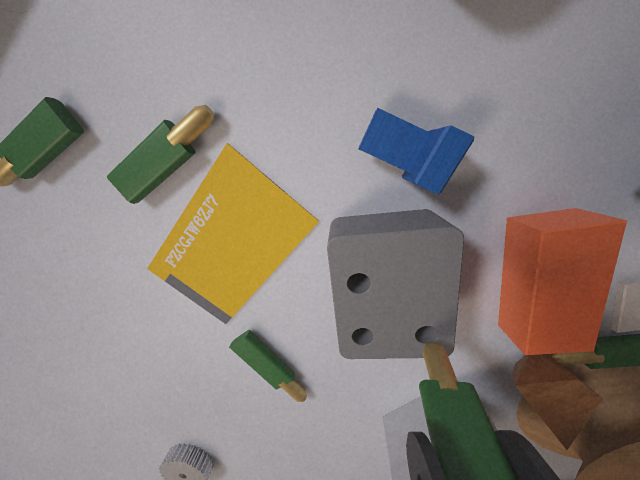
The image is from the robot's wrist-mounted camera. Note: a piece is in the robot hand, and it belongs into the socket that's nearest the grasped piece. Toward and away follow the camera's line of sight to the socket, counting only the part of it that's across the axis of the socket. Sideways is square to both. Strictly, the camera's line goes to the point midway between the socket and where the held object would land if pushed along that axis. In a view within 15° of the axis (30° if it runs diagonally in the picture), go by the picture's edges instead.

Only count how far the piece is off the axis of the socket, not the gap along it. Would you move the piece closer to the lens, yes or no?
Yes
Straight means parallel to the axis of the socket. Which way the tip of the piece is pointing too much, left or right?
It points too much to the right.
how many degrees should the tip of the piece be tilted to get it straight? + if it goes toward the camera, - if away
+3°
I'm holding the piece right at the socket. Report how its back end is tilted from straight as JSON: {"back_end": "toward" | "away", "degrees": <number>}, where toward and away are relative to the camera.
{"back_end": "toward", "degrees": 3}
